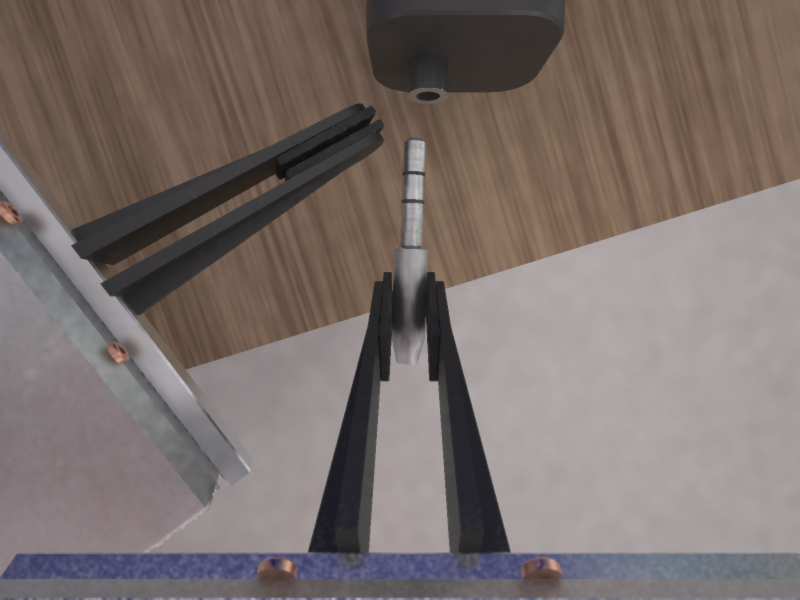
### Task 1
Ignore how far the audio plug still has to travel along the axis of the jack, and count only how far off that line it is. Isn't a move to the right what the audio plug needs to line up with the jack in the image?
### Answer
Yes
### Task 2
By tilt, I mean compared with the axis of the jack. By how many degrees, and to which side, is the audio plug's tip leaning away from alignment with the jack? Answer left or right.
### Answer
2.1 degrees, right
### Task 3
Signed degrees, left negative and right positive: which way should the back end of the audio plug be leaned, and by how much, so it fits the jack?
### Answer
+2.1°
